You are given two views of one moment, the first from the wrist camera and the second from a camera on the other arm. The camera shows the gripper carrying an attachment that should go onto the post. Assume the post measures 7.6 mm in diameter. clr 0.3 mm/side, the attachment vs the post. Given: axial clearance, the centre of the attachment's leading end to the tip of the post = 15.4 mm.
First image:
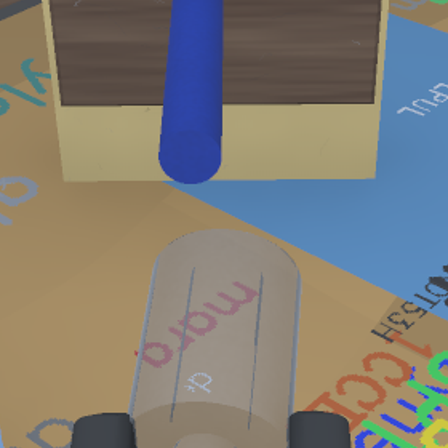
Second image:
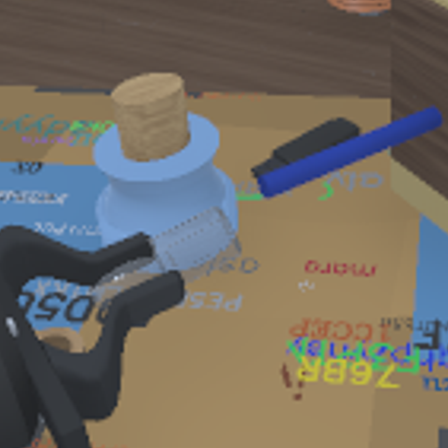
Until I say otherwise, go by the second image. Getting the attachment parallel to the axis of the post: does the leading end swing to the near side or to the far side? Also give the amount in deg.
Far side, 11°
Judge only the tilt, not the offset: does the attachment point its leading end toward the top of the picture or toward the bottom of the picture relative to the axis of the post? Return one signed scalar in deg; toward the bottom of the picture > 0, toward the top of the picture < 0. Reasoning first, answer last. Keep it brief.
Leading end at (229, 229)
30 mm back along its center line: (141, 276)
If it were straight, that would be at (140, 268)
The difference has a component of 8.3 px toward the bottom of the picture
At about 3.37 px/mm, that's 8.3 / 3.37 = 2.5 mm
Its back end leans asin(2.5 / 30) = 5° that way, so its leading end points toward the top of the picture
Answer: -5
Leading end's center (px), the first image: (227, 279)
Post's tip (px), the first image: (190, 157)
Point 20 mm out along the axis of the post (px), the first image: (185, 256)
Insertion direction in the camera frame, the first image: [-0.01, -0.64, 0.77]
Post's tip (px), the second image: (263, 187)
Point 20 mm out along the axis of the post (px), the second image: (207, 211)
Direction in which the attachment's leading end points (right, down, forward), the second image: [0.86, -0.44, 0.25]
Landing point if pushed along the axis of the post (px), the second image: (272, 211)
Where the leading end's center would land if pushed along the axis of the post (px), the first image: (227, 203)
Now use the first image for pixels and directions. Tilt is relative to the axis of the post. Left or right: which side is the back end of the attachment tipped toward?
Left
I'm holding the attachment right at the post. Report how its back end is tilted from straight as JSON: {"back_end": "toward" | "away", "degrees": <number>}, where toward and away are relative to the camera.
{"back_end": "away", "degrees": 11}
